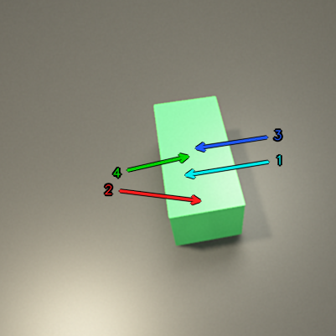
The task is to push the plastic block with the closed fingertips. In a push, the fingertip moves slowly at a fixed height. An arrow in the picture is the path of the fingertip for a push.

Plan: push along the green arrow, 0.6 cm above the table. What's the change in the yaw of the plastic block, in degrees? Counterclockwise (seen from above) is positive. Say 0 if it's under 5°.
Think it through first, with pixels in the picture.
The push goes from (128, 170) to (187, 156).
In the picture, it goes mostly right.
The center of mass is at (196, 167). Projected to the push's height, it's at (197, 179).
The push's line passes above the center of mass.
Pushing right, above the center of mass, turns it clockwise.
Answer: -33
